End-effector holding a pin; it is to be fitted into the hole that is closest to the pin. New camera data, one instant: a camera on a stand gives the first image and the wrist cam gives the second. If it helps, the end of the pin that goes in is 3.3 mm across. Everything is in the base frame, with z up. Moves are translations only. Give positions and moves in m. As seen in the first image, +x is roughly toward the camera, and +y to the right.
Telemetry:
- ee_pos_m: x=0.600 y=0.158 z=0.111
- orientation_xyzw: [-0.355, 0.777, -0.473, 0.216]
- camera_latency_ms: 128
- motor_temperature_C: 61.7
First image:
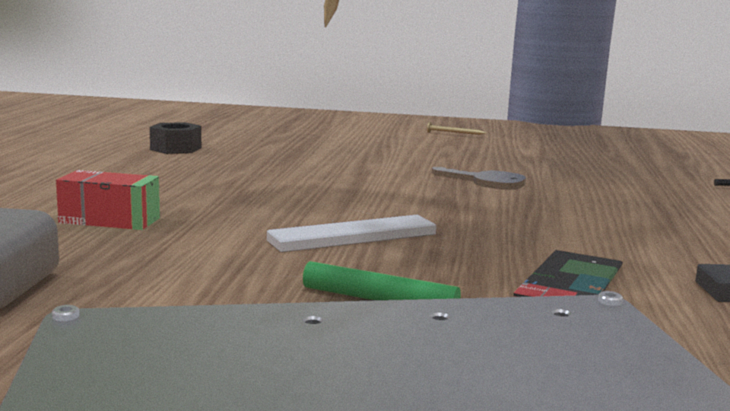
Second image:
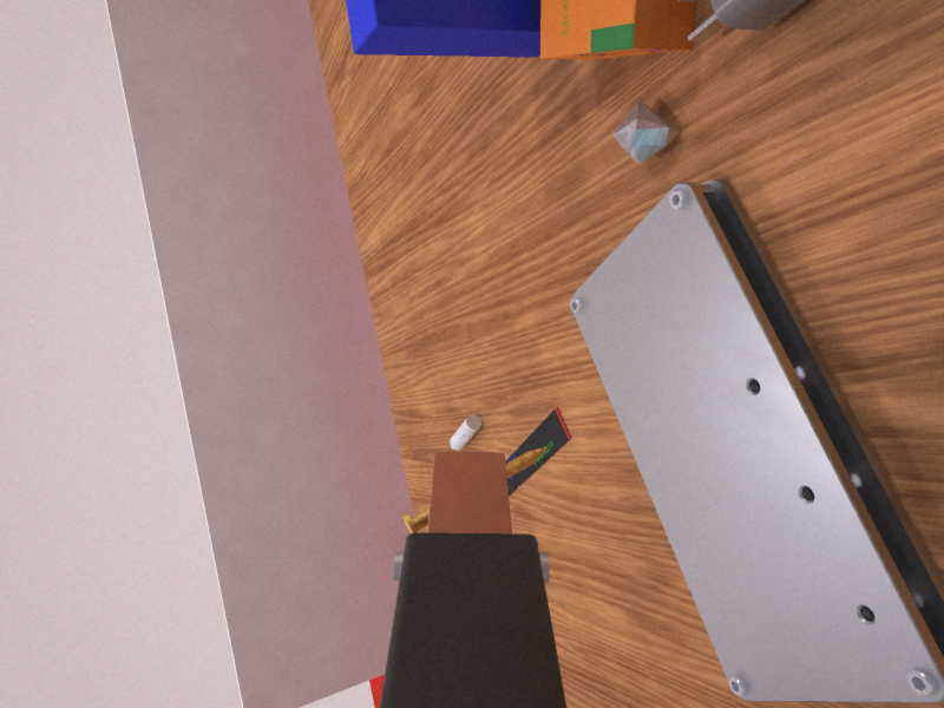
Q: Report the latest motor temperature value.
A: 61.7 C
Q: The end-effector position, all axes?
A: x=0.600 y=0.158 z=0.111
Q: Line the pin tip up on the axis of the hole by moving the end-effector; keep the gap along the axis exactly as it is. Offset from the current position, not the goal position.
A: x=0.001 y=-0.002 z=0.000
